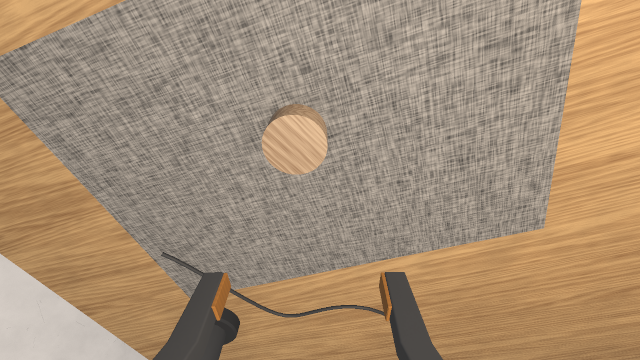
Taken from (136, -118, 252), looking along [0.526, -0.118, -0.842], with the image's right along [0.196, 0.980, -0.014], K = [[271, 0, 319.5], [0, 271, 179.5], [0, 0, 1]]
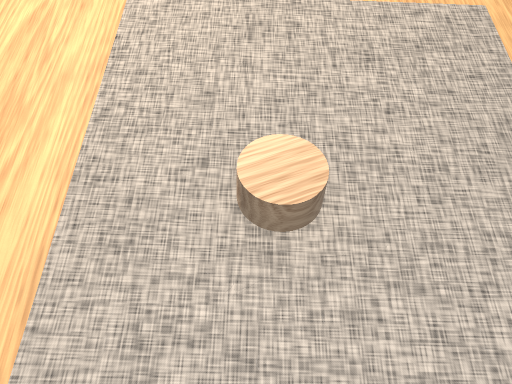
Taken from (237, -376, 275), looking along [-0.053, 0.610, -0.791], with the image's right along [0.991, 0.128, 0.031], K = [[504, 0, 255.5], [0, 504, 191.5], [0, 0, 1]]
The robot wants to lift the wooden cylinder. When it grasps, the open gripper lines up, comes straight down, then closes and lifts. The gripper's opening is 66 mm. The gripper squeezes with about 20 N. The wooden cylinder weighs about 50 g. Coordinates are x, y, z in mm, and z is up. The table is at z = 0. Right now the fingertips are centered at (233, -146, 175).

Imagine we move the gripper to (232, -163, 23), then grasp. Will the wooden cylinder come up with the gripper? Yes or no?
Yes

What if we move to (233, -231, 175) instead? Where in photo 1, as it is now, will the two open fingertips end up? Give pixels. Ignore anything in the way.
(61, 299) and (198, 299)

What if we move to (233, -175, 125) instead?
(208, 214) and (316, 214)

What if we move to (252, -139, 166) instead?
(261, 285) and (393, 285)

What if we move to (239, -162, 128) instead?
(229, 221) and (338, 221)

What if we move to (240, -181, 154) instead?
(183, 260) and (307, 260)

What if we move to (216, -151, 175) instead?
(201, 253) and (361, 252)

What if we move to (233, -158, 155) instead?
(217, 248) and (347, 247)

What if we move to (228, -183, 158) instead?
(166, 252) and (297, 251)
